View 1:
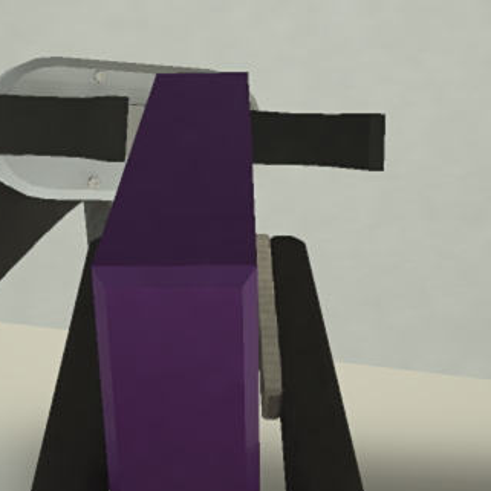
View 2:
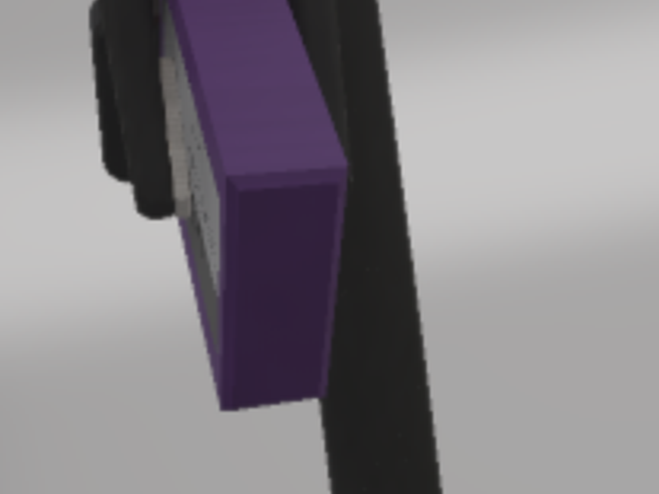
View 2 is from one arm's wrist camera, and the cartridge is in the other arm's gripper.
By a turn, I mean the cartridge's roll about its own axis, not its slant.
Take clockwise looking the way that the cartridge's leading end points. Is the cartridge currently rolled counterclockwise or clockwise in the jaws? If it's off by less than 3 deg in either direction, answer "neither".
neither
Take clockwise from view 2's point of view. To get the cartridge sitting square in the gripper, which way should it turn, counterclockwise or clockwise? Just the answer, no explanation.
counterclockwise
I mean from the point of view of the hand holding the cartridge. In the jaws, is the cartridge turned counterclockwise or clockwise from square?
counterclockwise
